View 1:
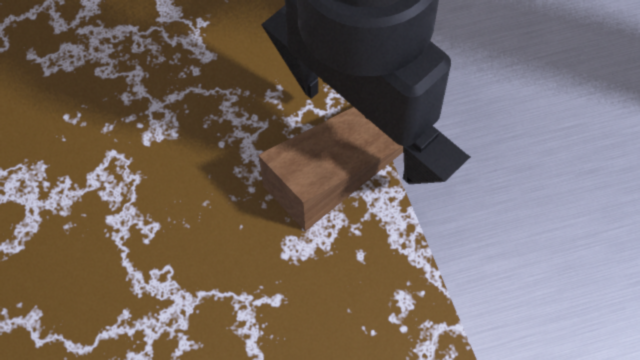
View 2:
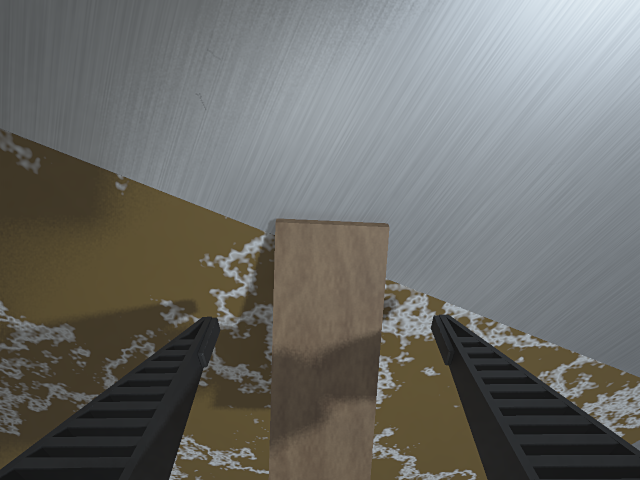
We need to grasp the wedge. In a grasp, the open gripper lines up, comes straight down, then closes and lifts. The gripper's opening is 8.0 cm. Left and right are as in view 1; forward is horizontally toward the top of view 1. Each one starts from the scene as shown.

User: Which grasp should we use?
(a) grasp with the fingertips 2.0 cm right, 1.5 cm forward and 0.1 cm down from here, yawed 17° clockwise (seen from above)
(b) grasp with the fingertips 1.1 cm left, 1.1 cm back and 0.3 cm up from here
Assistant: (b)

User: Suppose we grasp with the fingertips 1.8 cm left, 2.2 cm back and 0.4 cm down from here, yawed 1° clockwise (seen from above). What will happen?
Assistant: It's held firmly, and lifts cleanly.

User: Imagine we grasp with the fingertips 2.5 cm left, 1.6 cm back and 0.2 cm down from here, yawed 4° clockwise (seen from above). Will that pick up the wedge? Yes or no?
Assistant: Yes

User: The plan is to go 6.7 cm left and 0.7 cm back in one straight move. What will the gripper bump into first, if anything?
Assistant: The wedge

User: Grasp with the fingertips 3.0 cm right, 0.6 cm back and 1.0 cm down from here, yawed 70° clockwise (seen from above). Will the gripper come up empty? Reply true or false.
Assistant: true

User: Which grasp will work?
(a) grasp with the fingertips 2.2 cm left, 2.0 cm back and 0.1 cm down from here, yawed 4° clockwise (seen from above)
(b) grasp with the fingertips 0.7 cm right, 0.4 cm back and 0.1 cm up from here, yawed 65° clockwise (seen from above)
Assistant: (a)

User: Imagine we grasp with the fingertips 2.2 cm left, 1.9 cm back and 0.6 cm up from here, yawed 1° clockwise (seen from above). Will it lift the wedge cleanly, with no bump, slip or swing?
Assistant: Yes.

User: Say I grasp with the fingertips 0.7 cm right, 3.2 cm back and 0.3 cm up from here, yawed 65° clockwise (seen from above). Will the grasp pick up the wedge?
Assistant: No.

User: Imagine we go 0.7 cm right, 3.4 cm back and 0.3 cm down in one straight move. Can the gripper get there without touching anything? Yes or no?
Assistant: No

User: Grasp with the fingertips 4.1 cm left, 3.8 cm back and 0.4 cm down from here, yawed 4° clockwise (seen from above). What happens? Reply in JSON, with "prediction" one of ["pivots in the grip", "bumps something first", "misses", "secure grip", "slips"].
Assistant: {"prediction": "secure grip"}

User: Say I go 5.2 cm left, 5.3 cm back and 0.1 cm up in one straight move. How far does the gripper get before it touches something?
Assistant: All the way
